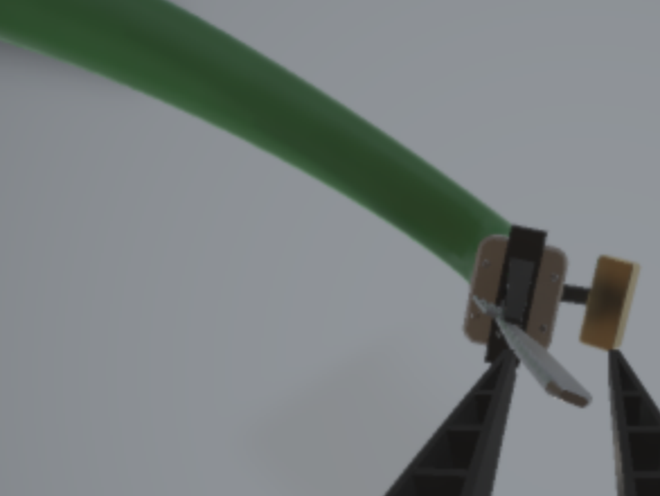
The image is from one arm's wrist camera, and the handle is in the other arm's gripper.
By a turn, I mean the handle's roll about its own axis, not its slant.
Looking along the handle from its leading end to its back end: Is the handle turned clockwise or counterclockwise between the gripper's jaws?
Clockwise
